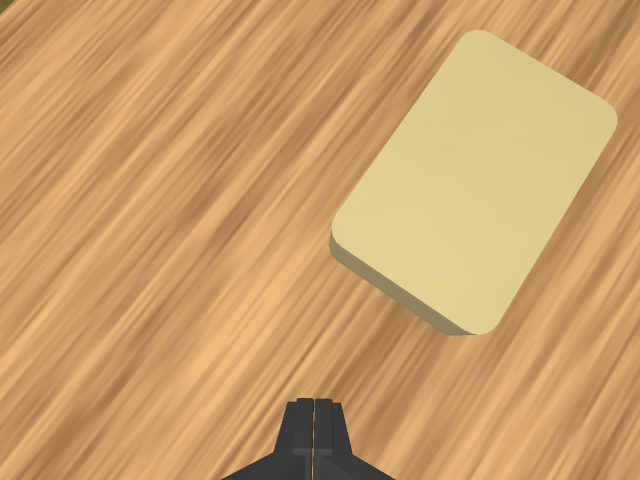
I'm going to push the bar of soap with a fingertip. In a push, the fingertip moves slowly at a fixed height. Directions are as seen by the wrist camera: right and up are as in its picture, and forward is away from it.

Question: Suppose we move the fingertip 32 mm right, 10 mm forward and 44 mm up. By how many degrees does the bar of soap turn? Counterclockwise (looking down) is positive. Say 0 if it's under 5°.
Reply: 0

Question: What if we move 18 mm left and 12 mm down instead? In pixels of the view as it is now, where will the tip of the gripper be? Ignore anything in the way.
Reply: (249, 466)
